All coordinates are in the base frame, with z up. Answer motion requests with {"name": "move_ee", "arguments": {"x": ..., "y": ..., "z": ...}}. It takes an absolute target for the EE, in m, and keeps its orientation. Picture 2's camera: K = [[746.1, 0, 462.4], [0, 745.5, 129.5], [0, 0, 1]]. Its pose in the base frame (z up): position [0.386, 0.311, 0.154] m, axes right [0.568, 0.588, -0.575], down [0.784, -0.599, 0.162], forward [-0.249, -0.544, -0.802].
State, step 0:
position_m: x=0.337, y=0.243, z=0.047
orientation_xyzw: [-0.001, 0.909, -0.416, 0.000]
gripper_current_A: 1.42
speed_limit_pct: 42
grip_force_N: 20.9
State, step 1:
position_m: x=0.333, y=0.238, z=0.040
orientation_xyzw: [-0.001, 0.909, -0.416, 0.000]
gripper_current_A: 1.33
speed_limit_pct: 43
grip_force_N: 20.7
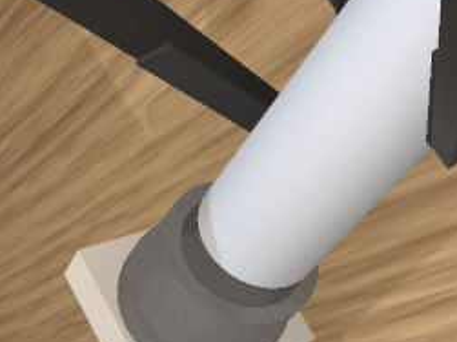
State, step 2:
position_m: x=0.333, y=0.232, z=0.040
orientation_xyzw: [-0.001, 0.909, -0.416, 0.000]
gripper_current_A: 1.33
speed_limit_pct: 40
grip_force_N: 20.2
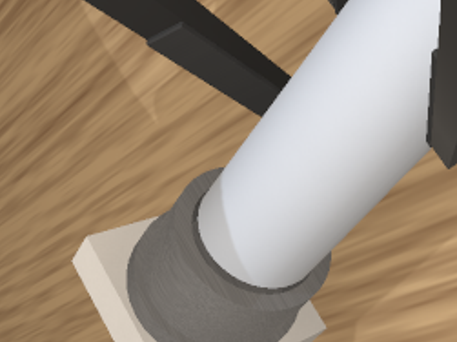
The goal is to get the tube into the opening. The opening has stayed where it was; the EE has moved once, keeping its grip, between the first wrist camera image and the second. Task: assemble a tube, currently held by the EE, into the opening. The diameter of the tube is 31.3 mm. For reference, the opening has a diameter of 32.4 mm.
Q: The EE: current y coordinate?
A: 0.232
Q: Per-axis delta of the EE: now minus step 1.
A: x=0.000, y=-0.006, z=0.000
